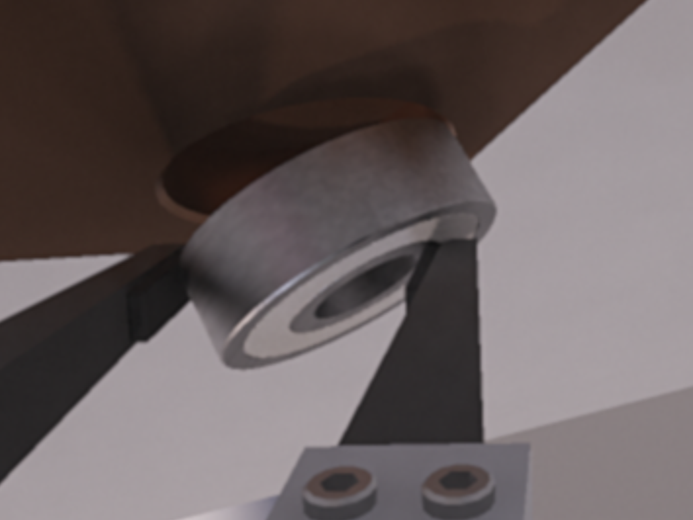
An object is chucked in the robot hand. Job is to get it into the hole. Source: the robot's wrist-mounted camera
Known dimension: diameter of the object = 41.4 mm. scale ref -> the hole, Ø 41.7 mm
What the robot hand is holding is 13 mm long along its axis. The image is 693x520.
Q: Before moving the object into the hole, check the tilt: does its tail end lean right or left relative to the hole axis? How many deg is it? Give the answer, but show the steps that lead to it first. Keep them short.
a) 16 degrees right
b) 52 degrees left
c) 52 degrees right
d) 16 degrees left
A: Leading end at (323, 205)
10 mm back along its center line: (355, 266)
If it were straight, that would be at (336, 273)
The difference has a component of 20.9 px right
At about 7.54 px/mm, that's 20.9 / 7.54 = 2.8 mm
Its tail end leans asin(2.8 / 10) = 16° that way, so its leading end points left
=> a
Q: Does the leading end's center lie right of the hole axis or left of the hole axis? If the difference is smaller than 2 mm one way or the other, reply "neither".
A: neither
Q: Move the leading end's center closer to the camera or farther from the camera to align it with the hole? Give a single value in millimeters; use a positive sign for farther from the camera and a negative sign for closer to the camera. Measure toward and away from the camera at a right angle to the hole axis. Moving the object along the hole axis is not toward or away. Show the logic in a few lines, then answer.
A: Leading end at (323, 205), hole at (311, 168)
Gap along the axis ≈ 8.6 mm
Pushed straight in, it lands at (312, 150)
Its miss has a component of 17.4 px closer to the camera
Scale that way ≈ 2.74 px/mm
Offset = 17.4 / 2.74 = 6.4 mm
=> 6.4
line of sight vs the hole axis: 67 degrees
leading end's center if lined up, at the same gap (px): (322, 222)
